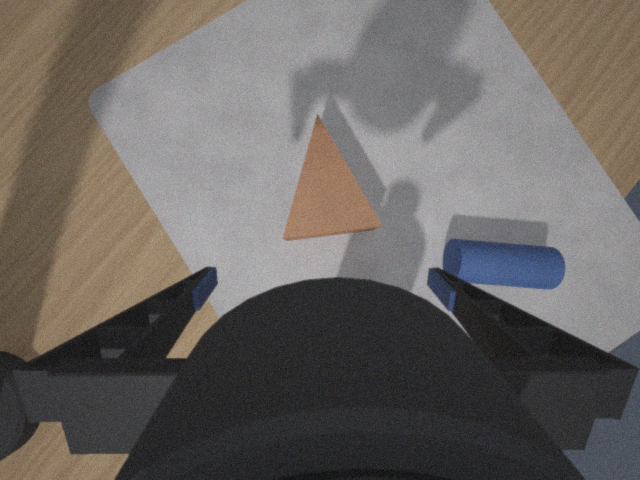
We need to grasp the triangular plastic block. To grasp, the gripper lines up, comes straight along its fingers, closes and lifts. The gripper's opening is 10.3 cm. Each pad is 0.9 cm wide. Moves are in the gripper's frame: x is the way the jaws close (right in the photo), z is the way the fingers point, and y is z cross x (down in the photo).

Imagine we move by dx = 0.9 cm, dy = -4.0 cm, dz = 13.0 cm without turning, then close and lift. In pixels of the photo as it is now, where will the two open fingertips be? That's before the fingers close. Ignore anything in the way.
(270, 170) and (390, 172)

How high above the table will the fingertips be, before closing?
1.5 cm

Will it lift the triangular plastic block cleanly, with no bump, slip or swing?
Yes.
